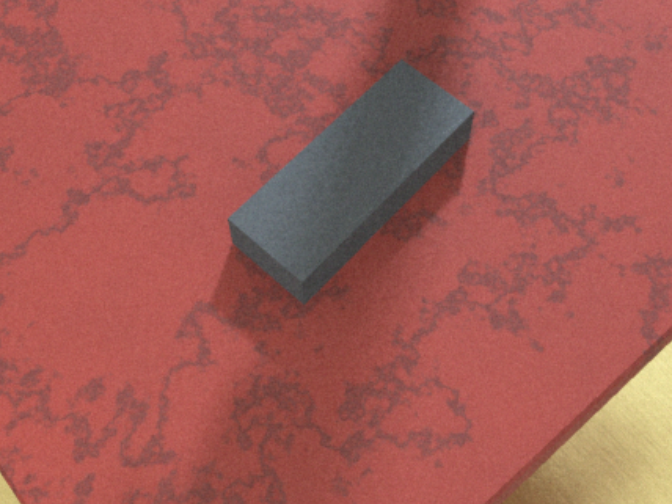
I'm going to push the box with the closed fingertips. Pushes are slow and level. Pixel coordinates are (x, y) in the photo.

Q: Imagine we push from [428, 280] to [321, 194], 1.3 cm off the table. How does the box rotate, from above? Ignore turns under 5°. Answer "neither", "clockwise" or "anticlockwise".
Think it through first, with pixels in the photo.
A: In the photo, it goes mostly left.
The center of mass is at [355, 176].
The push's line passes below the center of mass.
Pushing left, below the center of mass, turns it clockwise.
Answer: clockwise
